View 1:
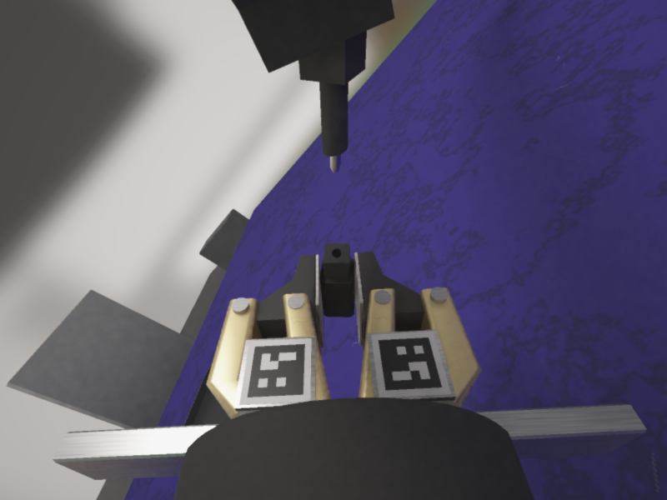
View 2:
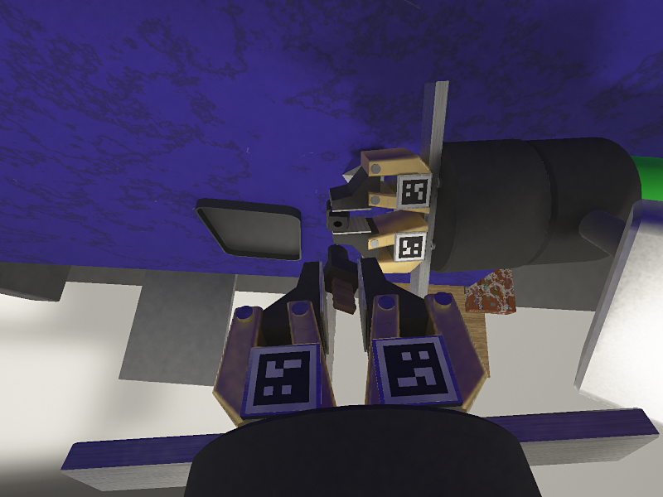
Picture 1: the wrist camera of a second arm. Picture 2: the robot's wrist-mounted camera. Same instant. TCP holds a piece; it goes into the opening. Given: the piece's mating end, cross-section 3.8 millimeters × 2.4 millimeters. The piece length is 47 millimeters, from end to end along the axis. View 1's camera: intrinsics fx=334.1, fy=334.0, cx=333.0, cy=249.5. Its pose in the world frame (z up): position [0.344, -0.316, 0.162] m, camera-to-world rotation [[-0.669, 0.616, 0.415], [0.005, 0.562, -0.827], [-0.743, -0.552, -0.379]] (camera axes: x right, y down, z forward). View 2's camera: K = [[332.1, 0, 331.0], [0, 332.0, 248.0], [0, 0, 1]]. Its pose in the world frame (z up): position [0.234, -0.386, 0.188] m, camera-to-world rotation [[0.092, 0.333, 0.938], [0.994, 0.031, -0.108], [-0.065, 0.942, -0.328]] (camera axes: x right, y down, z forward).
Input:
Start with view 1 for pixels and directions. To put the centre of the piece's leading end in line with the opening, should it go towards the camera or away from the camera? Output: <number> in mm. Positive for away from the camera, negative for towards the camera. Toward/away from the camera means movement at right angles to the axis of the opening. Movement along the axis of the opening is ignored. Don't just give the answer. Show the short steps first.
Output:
View 1: leading end at (335, 170), opening at (336, 252)
View 2: leading end at (336, 245), opening at (337, 224)
Let g be the gap along the axis, d the offset away from view 1's camera, and s the offset to the right in view 1
s ≈ 0.7 mm
In view 1 it looks 21.1 mm out along the axis: 0.75 g + 0.66 d = 21.1
In view 2 it looks -0.9 mm across the axis (right is positive): -1.0 d + 0.03 s = -0.9
Solving: g = 27.3 mm, d = 0.9 mm
So: -0.9
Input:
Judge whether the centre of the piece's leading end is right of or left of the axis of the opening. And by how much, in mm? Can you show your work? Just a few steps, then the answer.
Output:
Leading end at (335, 170), opening at (336, 252)
Gap along the axis ≈ 27.3 mm
Pushed straight in, it lands at (339, 250)
Its miss has a component of 2.3 px right
Scale that way ≈ 3.24 px/mm
Offset = 2.3 / 3.24 = 0.7 mm
So: 0.7 mm right
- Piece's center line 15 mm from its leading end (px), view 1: (334, 111)
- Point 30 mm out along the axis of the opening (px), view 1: (332, 162)
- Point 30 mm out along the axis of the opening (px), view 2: (339, 249)
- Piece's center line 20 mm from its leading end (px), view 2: (339, 267)
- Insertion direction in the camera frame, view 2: [0.00, -0.42, 0.91]
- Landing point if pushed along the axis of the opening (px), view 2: (335, 222)
